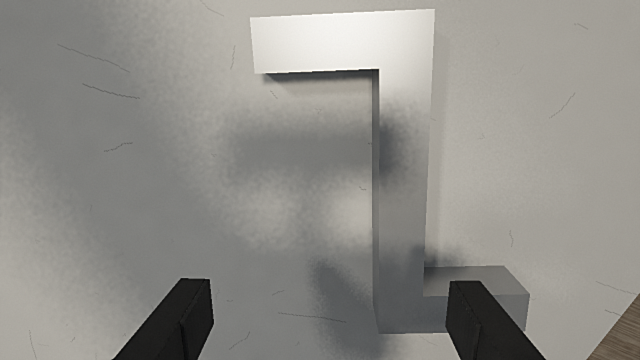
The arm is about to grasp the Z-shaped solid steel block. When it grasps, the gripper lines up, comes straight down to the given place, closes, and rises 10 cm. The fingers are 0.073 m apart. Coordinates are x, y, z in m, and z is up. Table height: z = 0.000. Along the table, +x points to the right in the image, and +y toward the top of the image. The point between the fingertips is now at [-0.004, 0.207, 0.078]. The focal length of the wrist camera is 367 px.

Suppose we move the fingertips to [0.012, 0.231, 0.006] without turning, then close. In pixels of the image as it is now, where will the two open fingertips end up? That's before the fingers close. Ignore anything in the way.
[287, 170] and [440, 170]

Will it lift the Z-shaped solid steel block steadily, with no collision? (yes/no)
yes
